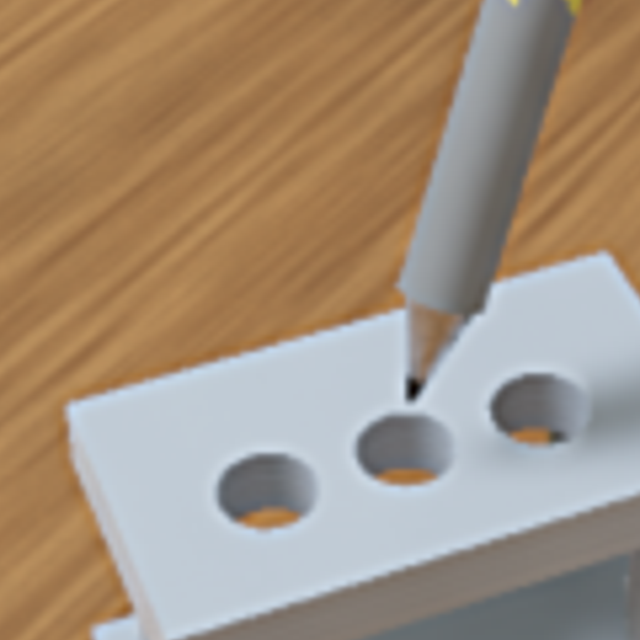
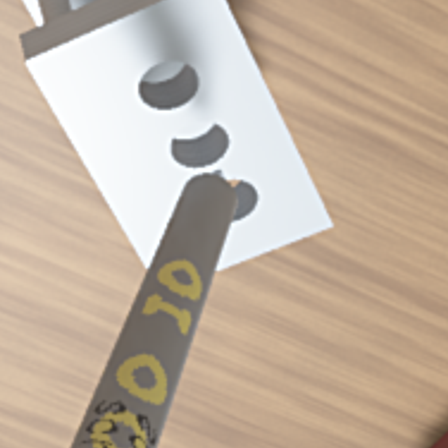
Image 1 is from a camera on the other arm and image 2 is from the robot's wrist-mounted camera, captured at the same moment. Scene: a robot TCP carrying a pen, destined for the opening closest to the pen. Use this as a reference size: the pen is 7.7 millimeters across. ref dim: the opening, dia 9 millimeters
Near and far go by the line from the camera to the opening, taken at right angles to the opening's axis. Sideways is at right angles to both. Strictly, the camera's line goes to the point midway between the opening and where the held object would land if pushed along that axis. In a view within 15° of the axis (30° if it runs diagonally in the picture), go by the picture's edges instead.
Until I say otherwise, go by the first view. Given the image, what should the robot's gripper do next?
Tilt the pen's rear end 17° to the left and 24° toward the viewer, pivoting on its leading end. Move the pen 1.1 mm away from the viewer. Then slide it straight in.
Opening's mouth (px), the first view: [406, 448]
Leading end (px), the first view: [410, 401]
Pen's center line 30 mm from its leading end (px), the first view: [510, 73]
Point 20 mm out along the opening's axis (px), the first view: [403, 278]
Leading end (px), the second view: [219, 171]
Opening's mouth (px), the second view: [199, 145]
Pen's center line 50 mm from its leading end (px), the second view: [154, 342]
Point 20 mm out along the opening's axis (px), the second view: [237, 235]
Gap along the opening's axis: 6.9 mm
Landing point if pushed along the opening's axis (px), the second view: [207, 142]
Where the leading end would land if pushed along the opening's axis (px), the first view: [410, 458]

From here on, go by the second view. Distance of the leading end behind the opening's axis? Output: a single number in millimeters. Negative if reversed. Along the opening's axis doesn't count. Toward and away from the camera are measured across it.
0.0
